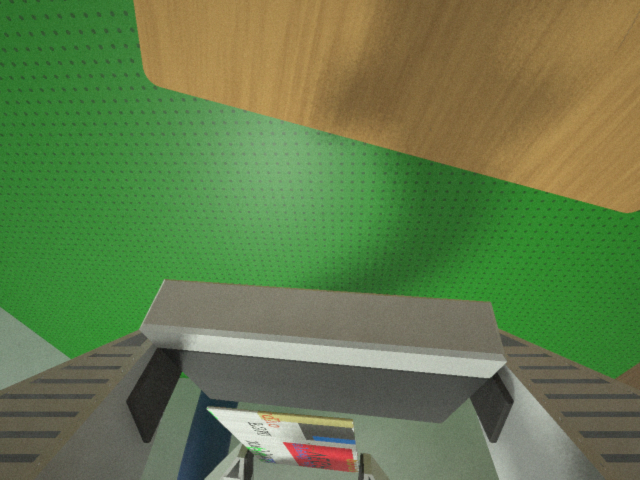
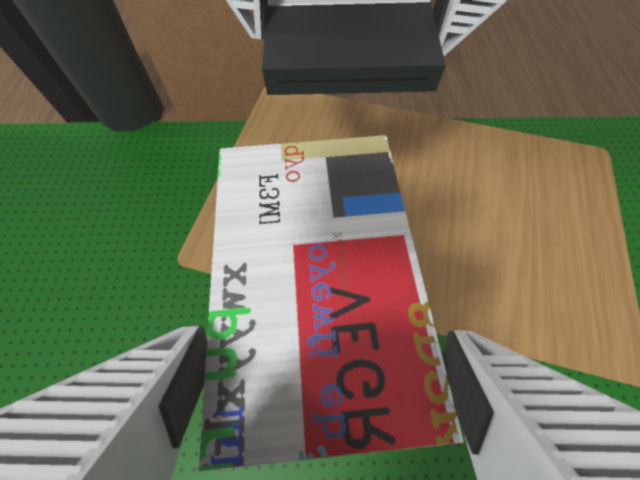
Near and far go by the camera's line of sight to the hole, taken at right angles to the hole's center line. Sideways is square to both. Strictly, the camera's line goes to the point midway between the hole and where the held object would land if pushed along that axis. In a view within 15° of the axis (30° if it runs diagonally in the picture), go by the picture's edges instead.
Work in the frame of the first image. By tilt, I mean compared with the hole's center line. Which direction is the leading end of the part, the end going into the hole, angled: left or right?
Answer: left
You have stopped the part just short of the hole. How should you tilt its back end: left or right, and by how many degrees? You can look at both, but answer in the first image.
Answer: Left, 2°
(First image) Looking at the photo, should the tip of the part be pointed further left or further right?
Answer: It should be pointed further right.
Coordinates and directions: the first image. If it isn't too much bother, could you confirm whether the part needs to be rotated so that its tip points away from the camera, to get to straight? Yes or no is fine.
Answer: No
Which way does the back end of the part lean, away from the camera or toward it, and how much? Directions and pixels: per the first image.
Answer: Toward the camera, 6 degrees.
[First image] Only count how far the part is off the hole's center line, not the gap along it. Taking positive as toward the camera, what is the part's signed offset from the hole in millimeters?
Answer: -7 mm
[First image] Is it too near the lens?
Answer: No
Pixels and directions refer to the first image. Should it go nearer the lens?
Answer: Yes
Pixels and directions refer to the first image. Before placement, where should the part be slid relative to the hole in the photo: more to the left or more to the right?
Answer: It should be slid more to the right.
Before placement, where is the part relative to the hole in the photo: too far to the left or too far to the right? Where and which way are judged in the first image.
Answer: It's too far to the left.
